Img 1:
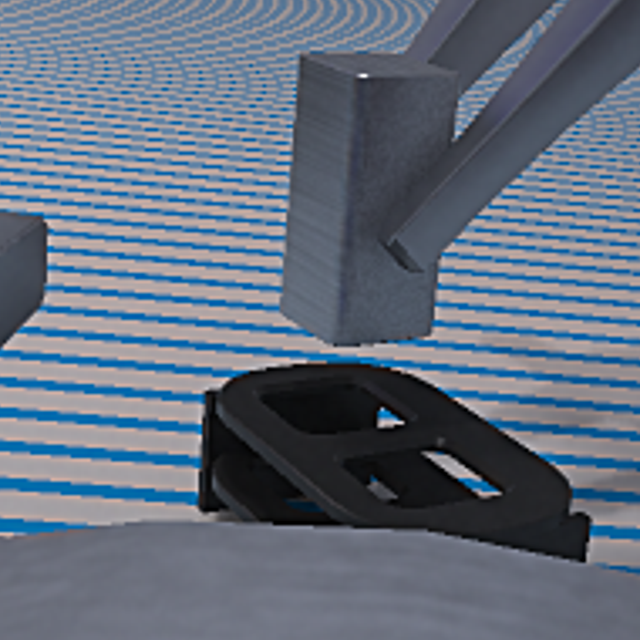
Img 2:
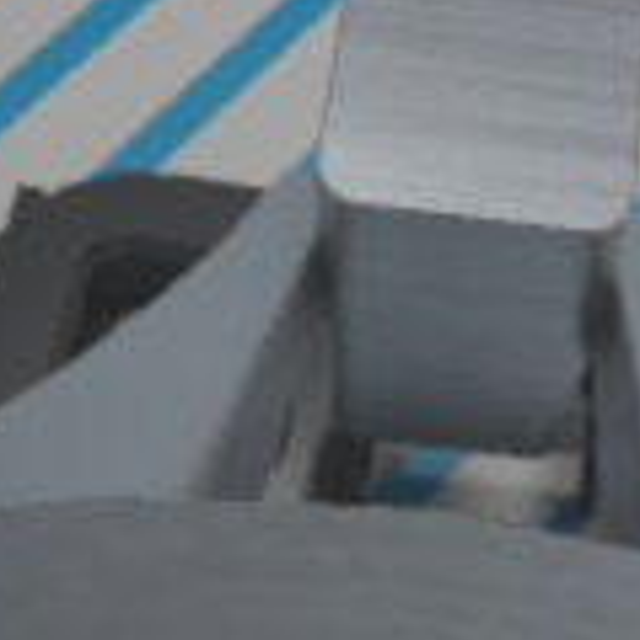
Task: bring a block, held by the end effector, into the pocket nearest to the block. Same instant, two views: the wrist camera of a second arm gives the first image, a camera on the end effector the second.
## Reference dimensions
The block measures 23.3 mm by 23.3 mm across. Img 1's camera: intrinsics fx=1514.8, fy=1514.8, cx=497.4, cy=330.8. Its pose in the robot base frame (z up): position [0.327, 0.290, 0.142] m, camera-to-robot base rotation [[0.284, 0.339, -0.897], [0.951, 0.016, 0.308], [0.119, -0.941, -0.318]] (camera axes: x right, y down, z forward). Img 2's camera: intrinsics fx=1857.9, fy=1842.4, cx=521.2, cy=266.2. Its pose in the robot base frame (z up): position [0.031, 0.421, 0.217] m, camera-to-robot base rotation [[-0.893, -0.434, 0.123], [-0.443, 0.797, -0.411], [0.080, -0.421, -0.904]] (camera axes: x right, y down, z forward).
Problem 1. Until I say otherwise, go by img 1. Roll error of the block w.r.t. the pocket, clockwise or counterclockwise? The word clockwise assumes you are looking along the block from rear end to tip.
counterclockwise

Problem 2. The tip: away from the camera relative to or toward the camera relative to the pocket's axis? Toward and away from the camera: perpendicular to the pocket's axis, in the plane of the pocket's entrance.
toward

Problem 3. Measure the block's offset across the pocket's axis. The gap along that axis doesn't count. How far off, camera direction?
3.3 mm too close to the camera.

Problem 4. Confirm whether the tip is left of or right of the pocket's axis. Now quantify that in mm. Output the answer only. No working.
right, 2.6 mm

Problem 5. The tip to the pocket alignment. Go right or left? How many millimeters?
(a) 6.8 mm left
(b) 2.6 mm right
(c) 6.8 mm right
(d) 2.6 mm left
d
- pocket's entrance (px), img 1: (334, 403)
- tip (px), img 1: (355, 323)
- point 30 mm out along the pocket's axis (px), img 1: (347, 259)
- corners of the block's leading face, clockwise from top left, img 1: (272, 310), (373, 299), (438, 336), (335, 349)
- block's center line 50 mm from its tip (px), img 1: (379, 65)
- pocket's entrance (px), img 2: (486, 406)
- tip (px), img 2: (455, 339)
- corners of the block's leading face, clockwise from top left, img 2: (354, 221), (583, 249), (562, 464), (321, 435)
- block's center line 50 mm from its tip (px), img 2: (488, 82)
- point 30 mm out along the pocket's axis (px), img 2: (507, 294)
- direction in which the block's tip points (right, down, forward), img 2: [-0.08, 0.42, 0.90]
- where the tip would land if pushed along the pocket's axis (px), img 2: (447, 405)
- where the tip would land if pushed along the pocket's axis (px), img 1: (347, 411)
